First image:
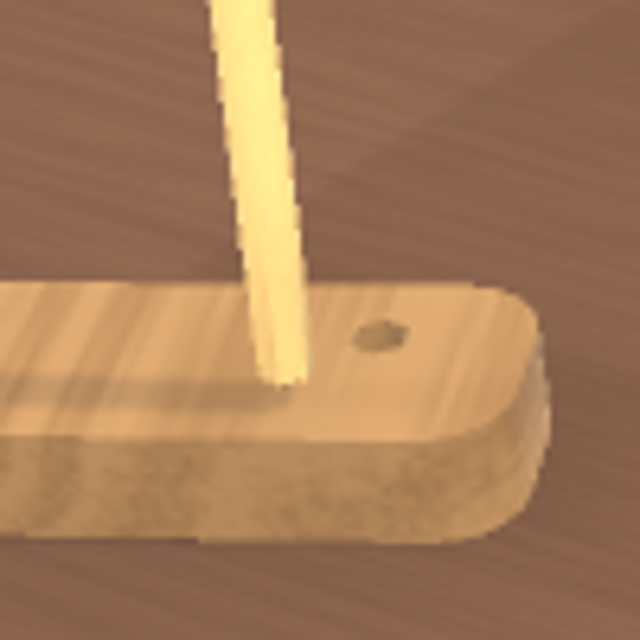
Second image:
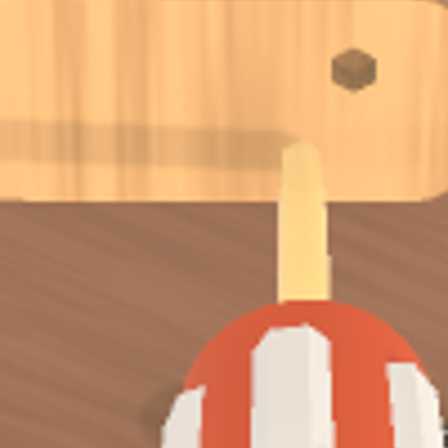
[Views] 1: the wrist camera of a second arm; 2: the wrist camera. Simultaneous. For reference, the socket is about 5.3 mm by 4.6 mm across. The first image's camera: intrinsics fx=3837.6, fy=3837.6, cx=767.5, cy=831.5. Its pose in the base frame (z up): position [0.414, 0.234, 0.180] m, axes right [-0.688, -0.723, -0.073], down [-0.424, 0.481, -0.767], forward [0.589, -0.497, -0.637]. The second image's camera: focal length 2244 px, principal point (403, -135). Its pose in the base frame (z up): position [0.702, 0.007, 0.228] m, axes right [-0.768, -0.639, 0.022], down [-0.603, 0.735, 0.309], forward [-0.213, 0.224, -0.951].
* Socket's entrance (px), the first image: (379, 337)
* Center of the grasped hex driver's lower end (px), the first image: (287, 374)
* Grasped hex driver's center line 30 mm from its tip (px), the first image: (244, 33)
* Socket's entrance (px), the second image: (353, 70)
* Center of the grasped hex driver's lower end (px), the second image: (301, 160)
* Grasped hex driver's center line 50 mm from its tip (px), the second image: (306, 384)
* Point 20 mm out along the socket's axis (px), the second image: (353, 152)
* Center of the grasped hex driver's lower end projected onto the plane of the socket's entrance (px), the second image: (301, 150)
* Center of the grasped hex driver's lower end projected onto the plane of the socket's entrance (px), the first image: (291, 398)
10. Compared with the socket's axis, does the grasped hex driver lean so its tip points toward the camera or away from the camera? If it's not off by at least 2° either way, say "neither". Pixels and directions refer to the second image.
Away
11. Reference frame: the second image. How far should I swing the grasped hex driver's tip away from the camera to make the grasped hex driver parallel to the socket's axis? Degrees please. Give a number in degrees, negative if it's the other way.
-4
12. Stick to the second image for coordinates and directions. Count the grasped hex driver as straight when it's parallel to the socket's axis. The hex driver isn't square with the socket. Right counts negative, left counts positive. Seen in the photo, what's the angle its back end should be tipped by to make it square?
2°
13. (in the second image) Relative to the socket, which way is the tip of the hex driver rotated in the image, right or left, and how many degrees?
Left, 2 degrees
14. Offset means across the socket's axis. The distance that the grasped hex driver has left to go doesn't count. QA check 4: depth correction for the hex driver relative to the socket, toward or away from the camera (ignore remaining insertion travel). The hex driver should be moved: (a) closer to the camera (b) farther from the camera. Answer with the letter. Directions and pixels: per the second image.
a
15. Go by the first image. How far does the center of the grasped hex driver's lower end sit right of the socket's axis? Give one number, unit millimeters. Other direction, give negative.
-8.0
